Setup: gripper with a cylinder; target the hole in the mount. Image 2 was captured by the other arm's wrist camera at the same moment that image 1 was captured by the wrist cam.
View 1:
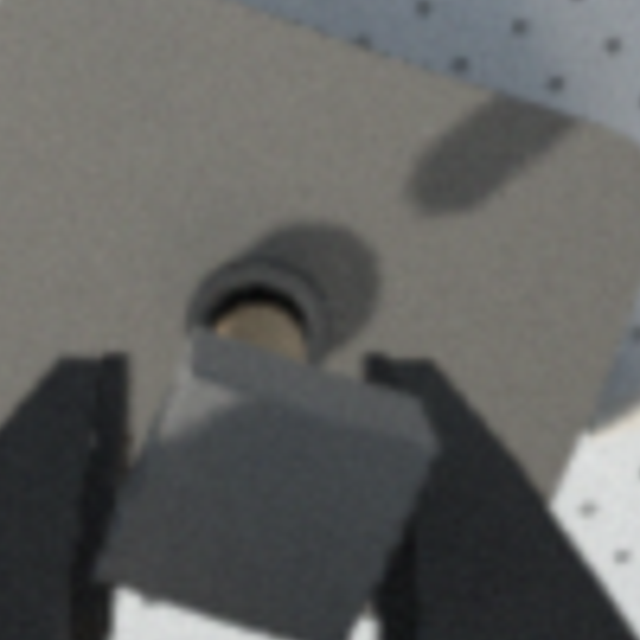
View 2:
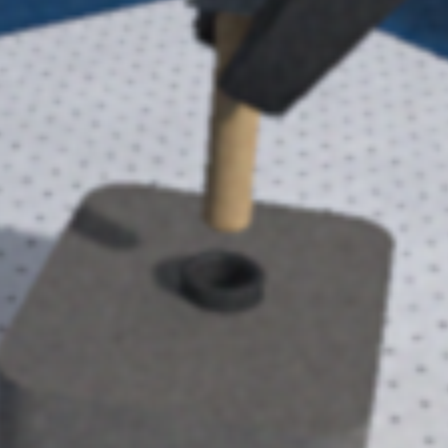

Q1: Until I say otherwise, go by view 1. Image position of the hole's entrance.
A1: (258, 331)
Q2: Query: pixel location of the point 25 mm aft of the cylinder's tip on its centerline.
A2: (260, 396)
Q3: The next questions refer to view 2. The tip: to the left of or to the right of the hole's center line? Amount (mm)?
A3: Left, 0.6 mm
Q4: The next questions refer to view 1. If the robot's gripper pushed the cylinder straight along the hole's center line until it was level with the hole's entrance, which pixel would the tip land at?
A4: (257, 326)
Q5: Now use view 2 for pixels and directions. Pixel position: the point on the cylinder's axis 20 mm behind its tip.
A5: (232, 133)
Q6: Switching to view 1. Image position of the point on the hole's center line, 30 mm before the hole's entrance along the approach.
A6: (260, 389)
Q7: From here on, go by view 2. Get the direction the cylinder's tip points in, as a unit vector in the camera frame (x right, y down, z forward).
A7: [-0.08, 0.90, 0.43]
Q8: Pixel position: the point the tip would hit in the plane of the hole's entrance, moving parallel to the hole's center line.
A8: (220, 270)
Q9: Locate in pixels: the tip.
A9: (224, 223)
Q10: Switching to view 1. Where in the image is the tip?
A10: (257, 345)
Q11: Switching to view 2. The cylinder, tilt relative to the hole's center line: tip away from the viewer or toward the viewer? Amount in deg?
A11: 0 deg
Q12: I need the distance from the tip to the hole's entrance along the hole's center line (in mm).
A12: 11.0 mm
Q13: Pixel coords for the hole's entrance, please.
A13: (223, 270)
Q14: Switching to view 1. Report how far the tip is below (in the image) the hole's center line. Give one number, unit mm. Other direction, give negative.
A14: -0.7
